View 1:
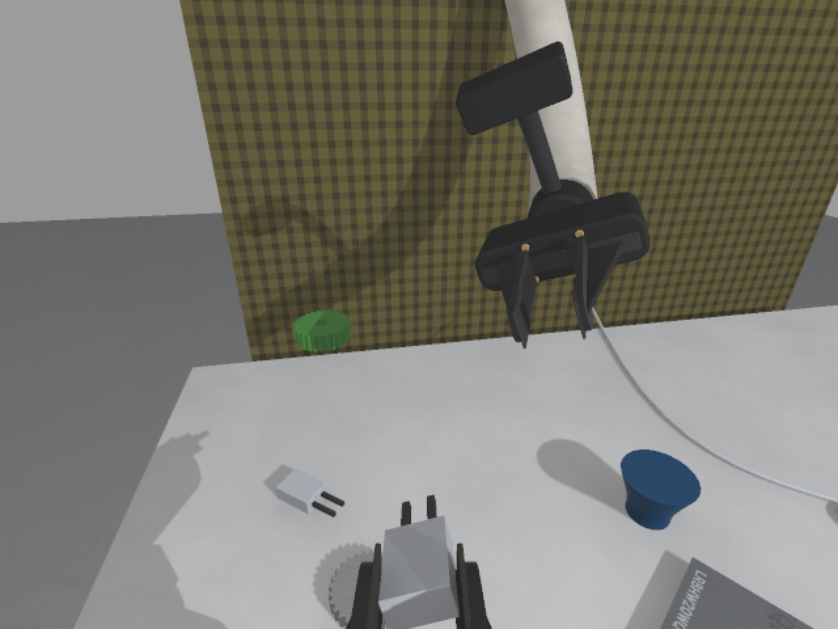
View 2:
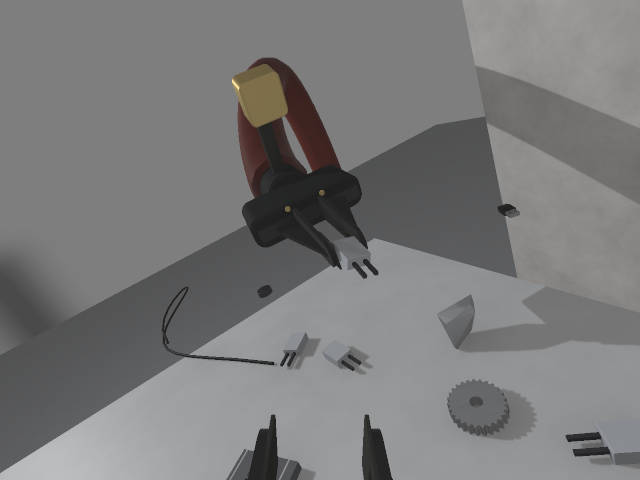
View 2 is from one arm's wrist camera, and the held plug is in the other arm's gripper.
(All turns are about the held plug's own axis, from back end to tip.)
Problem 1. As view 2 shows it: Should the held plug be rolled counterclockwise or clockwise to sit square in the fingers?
counterclockwise
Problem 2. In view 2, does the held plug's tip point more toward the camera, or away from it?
toward
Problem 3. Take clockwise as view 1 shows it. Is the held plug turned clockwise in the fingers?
no
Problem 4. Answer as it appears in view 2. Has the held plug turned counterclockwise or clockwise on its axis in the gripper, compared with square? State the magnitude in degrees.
16° clockwise
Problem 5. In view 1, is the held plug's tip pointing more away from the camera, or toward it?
away
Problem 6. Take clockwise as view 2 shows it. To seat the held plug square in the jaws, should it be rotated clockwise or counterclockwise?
counterclockwise
